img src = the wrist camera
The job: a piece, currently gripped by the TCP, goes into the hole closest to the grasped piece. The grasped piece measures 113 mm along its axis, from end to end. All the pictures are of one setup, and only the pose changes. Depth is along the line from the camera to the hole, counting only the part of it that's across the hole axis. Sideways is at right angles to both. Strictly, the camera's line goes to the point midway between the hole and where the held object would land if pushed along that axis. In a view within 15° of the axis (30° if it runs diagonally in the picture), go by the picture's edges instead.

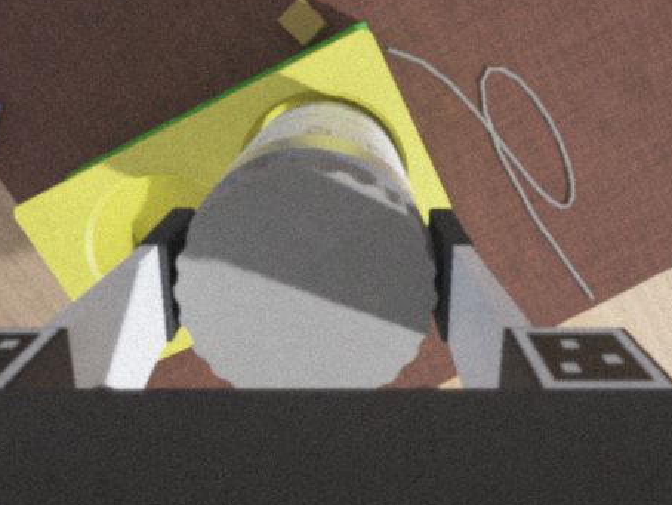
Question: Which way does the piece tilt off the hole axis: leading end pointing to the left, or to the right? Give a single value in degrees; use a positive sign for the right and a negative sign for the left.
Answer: 0
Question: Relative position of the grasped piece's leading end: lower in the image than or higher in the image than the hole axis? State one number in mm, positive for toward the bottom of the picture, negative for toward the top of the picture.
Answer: 0

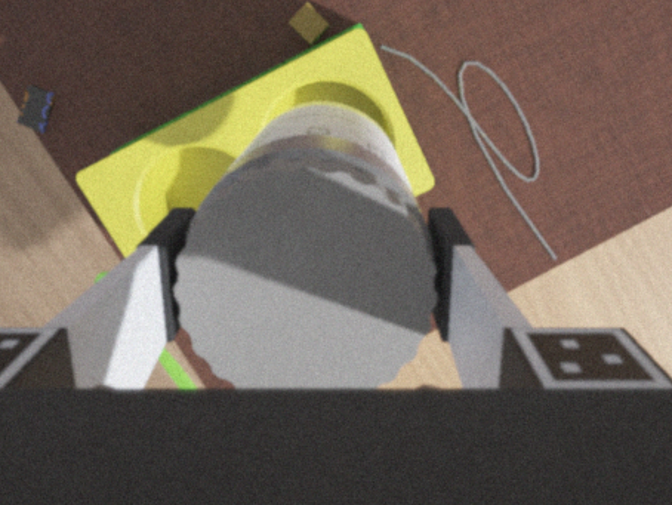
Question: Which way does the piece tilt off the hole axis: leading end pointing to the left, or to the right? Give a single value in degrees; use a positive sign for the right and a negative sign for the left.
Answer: 0
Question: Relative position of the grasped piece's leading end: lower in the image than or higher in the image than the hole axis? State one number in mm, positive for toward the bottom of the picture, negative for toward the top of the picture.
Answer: 1

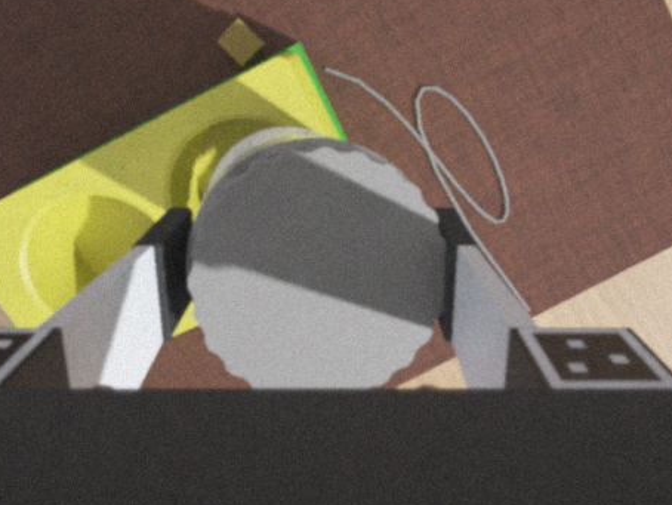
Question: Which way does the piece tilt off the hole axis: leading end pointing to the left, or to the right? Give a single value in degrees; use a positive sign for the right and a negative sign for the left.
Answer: -6
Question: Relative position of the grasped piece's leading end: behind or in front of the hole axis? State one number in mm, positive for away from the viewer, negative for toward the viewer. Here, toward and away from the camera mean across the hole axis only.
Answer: -8

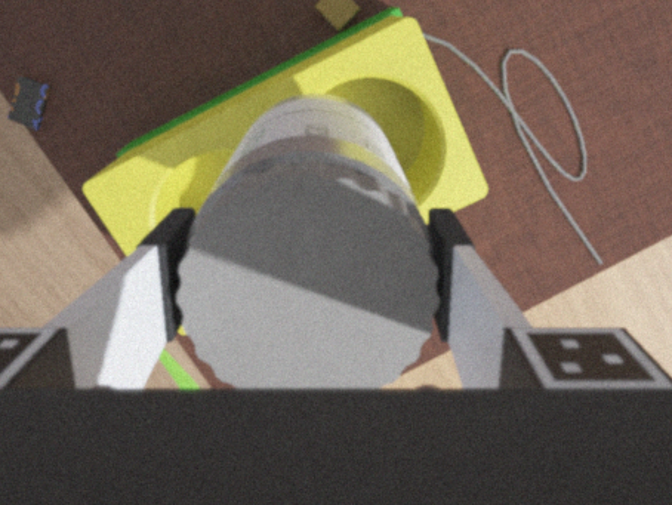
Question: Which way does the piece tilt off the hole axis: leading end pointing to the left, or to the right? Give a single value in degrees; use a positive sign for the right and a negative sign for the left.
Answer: 0
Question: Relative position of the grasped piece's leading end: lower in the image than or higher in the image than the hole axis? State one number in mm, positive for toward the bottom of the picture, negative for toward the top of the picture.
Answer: 1

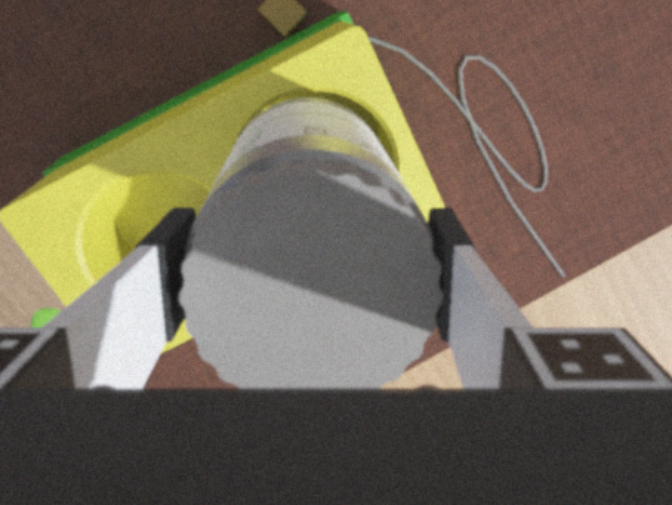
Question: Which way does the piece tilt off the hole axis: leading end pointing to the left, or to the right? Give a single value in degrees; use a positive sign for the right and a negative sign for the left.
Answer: 1
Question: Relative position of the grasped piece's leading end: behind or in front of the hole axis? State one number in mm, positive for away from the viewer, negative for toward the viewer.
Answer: -1

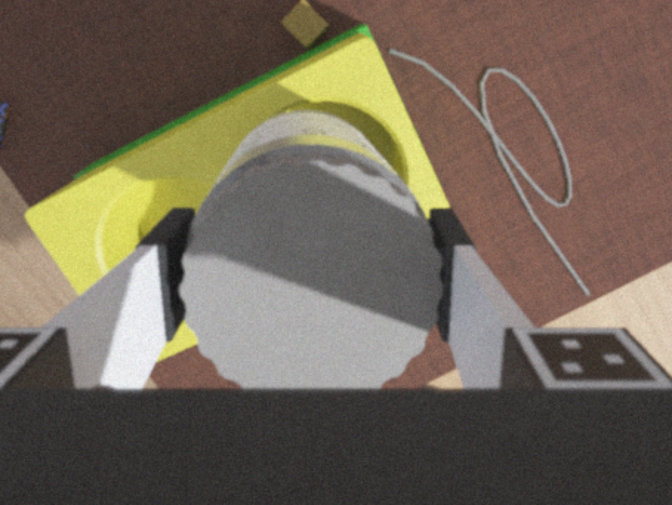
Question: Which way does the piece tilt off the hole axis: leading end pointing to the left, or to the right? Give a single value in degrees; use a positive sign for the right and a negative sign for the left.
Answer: -4

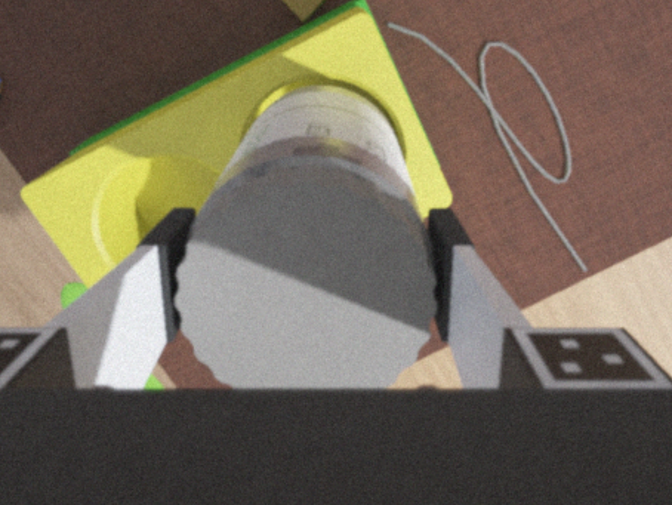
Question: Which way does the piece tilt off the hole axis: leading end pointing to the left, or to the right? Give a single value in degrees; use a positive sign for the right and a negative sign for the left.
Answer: 0
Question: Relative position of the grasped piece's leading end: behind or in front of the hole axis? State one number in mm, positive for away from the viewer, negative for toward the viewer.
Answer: -1
